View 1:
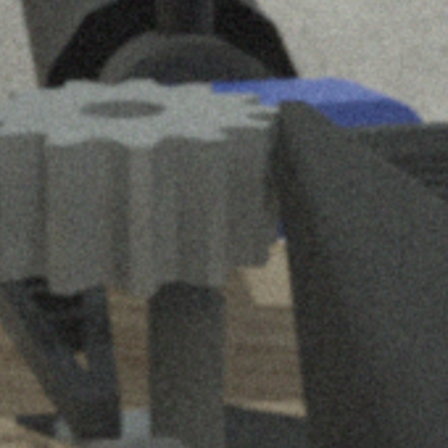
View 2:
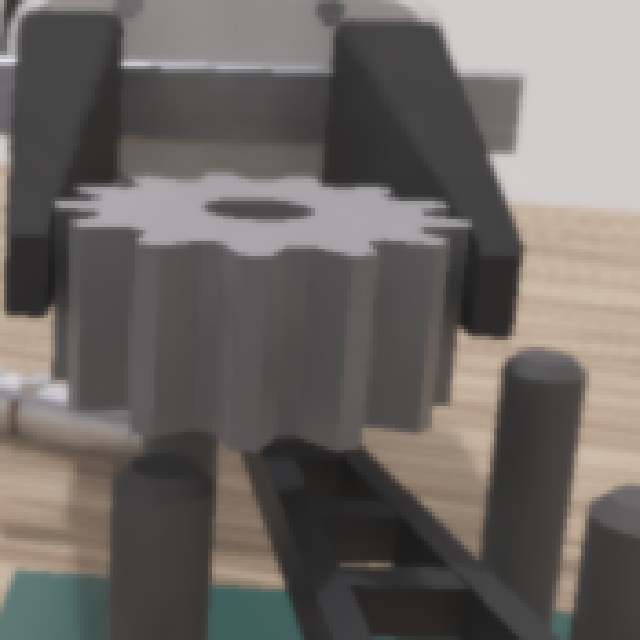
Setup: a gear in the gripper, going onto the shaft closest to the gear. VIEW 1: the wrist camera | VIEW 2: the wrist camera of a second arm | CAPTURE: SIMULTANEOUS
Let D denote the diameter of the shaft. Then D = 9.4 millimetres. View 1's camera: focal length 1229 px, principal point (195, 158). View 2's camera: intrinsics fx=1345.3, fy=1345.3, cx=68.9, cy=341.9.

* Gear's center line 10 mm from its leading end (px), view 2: (254, 272)
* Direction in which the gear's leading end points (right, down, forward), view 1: [-0.01, 0.97, 0.25]
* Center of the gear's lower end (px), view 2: (247, 380)
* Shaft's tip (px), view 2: (164, 466)
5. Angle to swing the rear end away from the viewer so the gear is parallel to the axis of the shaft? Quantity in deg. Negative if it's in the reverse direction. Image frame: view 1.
-0.1
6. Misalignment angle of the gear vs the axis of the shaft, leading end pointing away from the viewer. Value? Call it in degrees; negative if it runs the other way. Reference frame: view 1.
-0.1
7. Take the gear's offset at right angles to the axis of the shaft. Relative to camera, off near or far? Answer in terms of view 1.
Near
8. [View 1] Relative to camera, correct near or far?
Far
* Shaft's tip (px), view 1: (186, 286)
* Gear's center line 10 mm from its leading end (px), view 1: (123, 158)
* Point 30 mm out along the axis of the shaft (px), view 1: (186, 37)
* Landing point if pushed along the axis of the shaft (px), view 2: (243, 452)
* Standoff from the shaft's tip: 0.007 m
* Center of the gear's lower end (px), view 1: (123, 242)
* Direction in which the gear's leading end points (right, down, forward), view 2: [-0.02, 0.96, 0.29]
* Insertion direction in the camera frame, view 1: [0.00, 0.97, 0.25]
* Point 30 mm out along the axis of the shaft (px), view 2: (180, 127)
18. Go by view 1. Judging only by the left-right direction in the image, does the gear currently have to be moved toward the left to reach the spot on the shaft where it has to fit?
No
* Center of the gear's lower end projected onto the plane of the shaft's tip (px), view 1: (124, 298)
